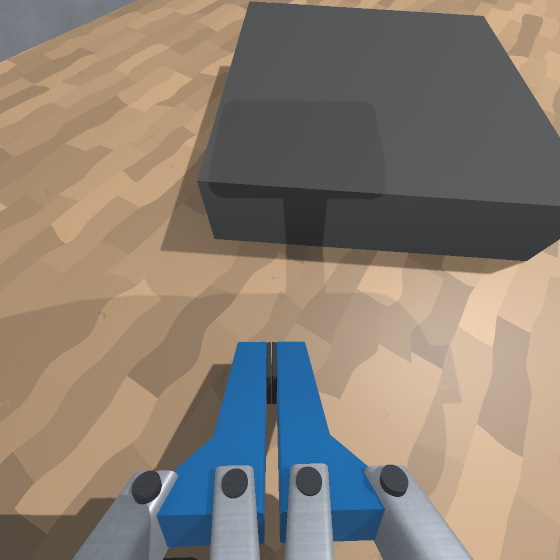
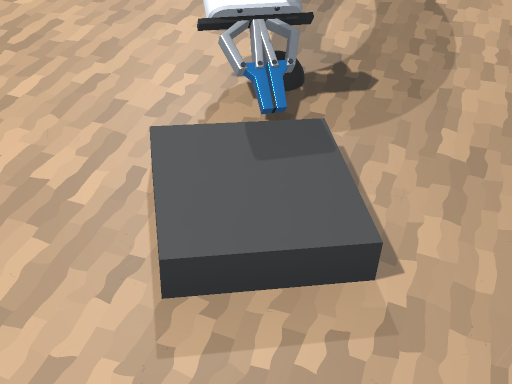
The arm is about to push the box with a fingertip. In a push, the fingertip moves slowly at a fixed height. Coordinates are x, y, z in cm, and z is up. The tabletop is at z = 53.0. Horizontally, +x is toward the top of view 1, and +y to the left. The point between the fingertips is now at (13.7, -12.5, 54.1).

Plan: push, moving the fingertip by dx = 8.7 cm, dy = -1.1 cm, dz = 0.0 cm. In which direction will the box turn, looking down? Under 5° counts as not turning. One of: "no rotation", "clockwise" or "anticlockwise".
clockwise

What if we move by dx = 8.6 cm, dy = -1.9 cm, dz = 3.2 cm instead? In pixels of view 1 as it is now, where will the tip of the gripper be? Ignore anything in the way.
(325, 96)
